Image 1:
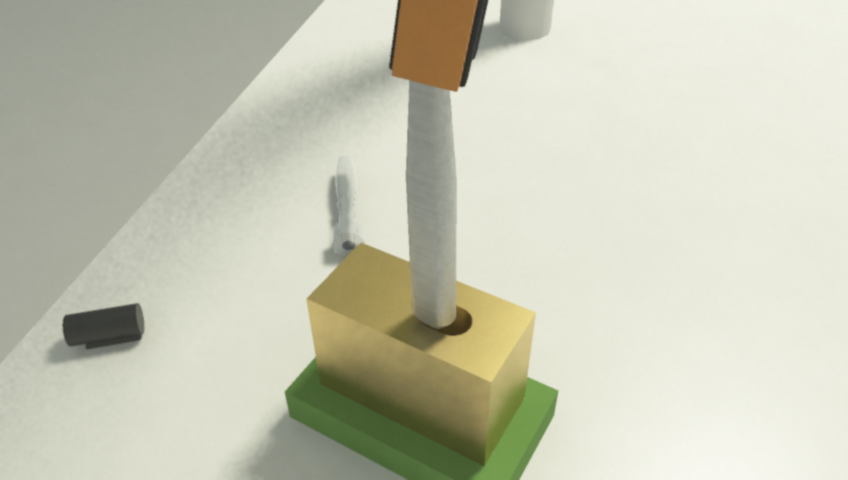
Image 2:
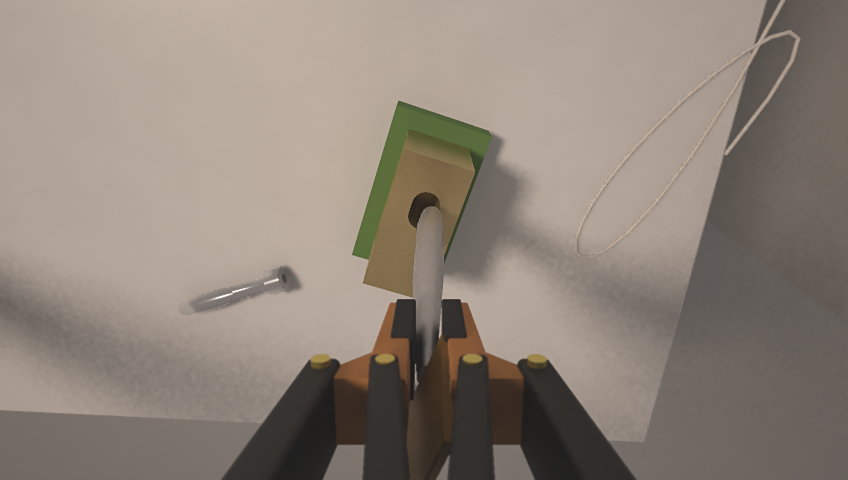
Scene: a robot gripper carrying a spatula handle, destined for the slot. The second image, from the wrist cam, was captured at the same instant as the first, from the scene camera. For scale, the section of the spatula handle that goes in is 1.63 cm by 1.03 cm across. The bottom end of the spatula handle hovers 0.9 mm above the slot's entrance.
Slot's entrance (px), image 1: [445, 317]
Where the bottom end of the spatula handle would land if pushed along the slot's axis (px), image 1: [433, 321]
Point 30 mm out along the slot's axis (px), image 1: [446, 255]
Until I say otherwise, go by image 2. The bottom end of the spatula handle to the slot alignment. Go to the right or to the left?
Left
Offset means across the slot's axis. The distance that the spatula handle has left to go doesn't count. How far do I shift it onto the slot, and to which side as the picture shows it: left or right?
2.8 mm to the left
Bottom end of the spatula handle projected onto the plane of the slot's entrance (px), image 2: [429, 217]
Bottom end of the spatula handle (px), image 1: [433, 319]
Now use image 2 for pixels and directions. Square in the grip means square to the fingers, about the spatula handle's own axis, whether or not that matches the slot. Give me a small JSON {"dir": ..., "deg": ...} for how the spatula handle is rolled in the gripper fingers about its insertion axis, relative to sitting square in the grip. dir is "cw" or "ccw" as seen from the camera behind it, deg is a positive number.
{"dir": "cw", "deg": 21}
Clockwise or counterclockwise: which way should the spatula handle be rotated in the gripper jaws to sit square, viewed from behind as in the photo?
Counterclockwise
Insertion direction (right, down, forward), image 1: [0.01, 0.75, 0.66]
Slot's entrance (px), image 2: [424, 211]
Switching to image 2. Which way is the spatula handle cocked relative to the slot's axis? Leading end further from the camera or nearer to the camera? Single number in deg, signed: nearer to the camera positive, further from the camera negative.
1
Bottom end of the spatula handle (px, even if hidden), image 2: [429, 218]
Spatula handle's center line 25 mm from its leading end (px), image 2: [429, 238]
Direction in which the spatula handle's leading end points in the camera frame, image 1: [0.02, 0.75, 0.66]
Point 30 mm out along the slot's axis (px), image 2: [423, 233]
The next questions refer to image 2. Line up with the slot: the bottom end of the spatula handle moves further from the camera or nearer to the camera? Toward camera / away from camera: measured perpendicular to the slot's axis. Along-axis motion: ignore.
Nearer
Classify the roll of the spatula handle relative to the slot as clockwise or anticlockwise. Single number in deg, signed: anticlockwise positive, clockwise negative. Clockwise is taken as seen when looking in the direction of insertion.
-3
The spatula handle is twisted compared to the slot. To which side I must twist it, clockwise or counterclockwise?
Counterclockwise
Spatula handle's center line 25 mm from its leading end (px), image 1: [432, 268]
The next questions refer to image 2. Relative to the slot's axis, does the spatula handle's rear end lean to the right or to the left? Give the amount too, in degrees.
0°
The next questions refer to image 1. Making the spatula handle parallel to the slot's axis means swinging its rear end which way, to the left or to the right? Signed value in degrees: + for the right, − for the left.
1
